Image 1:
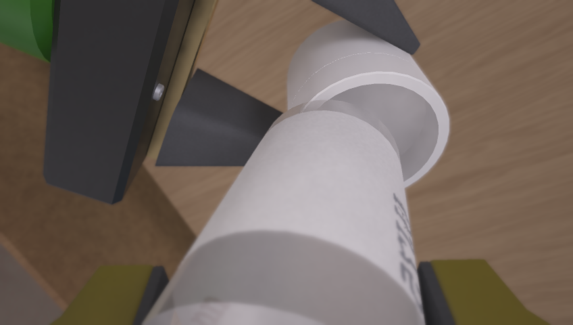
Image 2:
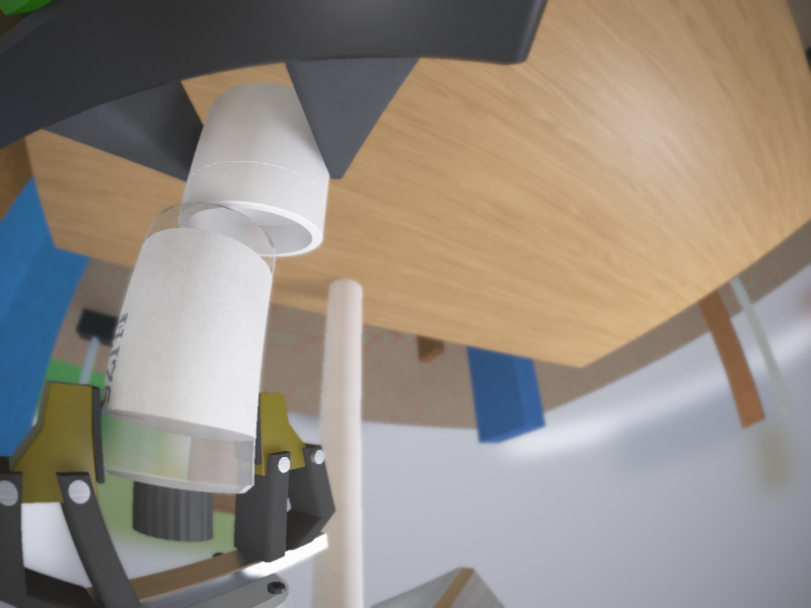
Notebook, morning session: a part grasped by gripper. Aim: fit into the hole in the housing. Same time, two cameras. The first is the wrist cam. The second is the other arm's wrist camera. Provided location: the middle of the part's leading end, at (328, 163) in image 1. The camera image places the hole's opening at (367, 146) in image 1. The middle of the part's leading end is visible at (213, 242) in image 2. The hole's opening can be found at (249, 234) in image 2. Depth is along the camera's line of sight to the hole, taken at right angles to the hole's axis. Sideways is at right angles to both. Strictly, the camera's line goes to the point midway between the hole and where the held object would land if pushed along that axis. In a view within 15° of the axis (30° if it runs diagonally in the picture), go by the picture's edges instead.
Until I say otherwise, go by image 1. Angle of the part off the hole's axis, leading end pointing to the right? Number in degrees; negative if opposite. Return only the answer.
9
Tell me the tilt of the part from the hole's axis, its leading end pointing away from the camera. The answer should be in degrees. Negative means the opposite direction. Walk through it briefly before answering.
Leading end at (328, 163)
30 mm back along its center line: (312, 232)
If it were straight, that would be at (343, 252)
The difference has a component of 20.8 px nearer to the camera
At about 2.93 px/mm, that's 20.8 / 2.93 = 7.1 mm
Its rear end leans asin(7.1 / 30) = 14° that way, so its leading end points further from the camera
Final answer: 14
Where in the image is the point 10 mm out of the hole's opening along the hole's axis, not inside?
(374, 168)
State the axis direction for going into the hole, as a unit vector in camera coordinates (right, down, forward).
[-0.01, -0.64, 0.77]
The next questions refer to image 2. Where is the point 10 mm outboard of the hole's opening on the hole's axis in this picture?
(245, 265)
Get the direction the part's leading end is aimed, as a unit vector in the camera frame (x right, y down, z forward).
[-0.04, -0.89, 0.45]
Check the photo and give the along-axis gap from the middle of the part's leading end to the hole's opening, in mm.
6.1
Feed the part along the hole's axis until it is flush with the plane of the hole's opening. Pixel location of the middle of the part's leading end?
(216, 222)
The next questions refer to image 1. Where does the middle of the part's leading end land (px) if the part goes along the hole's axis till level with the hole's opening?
(326, 149)
